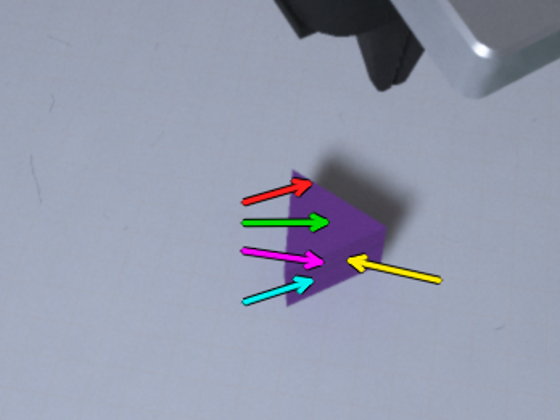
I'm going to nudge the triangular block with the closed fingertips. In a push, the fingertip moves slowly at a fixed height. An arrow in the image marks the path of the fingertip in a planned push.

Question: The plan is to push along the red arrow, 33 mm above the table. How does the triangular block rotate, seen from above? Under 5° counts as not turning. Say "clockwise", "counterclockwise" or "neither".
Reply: clockwise
